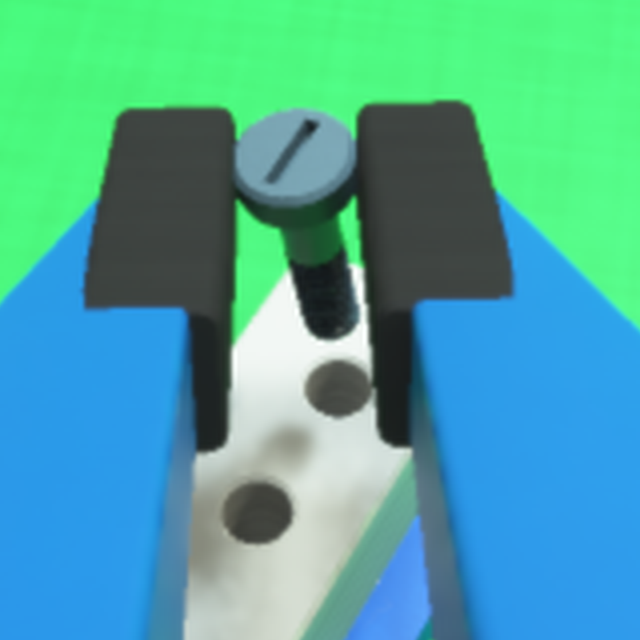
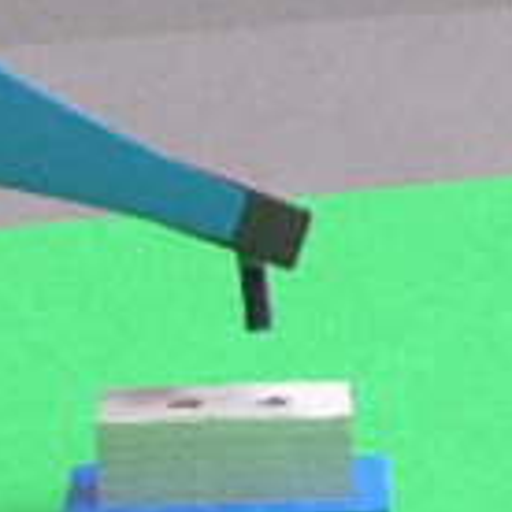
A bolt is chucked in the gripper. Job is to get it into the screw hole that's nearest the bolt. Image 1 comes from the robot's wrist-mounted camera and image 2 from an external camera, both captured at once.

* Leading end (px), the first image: (332, 318)
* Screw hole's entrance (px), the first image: (338, 385)
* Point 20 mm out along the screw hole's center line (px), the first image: (338, 275)
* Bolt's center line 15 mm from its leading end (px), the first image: (310, 228)
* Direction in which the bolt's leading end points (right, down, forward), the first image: [0.13, 0.59, 0.80]
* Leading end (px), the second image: (259, 329)
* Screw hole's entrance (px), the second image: (271, 400)
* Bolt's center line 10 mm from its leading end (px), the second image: (253, 280)
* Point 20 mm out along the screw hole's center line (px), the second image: (267, 303)
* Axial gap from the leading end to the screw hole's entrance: 14.7 mm
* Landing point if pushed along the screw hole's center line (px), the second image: (263, 400)
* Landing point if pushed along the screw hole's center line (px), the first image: (332, 397)
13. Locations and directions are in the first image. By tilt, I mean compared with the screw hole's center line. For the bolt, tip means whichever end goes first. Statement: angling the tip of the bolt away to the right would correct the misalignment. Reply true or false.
false
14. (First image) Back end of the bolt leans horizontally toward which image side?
Left
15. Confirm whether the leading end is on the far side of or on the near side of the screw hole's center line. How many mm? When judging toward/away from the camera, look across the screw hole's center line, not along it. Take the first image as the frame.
1.5 mm to the near side
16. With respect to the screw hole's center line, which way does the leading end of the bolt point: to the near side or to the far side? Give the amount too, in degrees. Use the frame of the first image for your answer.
1° to the far side
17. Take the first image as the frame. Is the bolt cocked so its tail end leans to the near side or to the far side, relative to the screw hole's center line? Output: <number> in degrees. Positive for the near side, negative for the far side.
1
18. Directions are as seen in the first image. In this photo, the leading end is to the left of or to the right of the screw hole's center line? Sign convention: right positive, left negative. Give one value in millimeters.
-0.7
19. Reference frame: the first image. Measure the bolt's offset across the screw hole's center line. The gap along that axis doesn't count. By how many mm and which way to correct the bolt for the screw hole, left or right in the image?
0.7 mm right
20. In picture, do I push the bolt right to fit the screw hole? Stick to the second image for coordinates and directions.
Yes
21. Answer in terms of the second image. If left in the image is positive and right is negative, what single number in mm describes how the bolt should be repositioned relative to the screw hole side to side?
-1.7 mm
